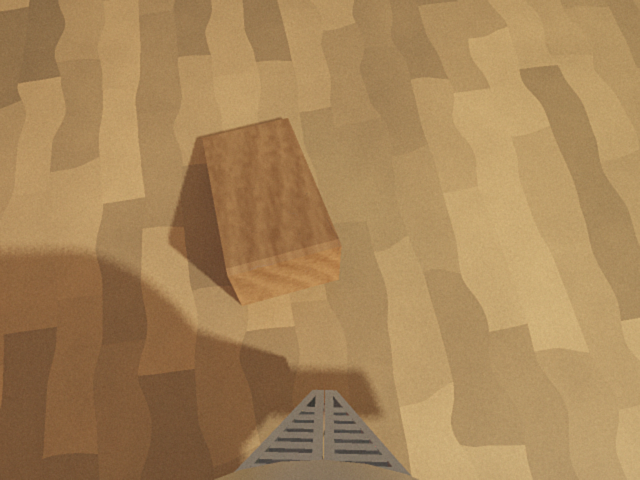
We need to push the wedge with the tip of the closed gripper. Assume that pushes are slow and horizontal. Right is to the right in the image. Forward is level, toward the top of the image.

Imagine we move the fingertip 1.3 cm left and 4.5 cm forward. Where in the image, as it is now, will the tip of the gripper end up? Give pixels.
[274, 228]

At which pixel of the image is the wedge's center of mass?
[270, 215]

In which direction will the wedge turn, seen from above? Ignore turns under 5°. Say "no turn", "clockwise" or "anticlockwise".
no turn
